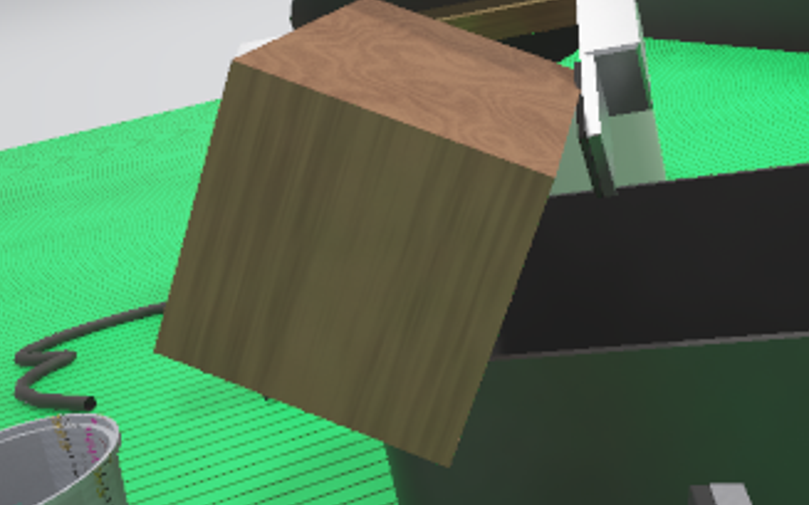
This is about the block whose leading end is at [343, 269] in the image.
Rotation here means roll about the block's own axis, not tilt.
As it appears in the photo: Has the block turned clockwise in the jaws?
Yes
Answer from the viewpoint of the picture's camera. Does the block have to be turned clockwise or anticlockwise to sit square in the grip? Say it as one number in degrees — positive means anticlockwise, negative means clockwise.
30
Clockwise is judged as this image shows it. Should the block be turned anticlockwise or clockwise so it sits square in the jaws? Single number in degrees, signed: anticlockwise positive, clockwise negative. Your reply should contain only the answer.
30
